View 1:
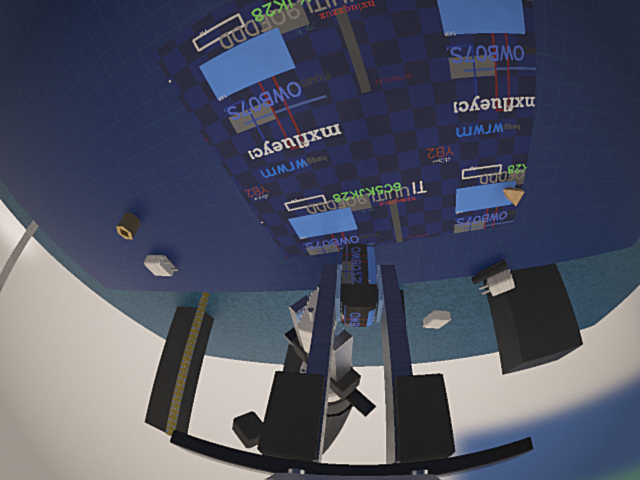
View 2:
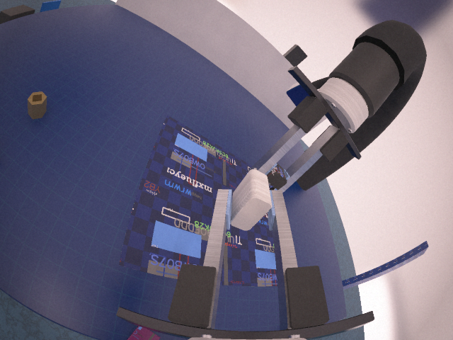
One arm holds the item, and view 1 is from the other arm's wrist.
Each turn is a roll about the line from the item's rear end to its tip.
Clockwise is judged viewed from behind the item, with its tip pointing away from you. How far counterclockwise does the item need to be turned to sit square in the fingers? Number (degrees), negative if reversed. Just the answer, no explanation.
30
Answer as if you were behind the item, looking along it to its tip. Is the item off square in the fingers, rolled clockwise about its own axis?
yes
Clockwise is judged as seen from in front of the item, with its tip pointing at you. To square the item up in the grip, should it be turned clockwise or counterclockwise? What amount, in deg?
clockwise, 30°
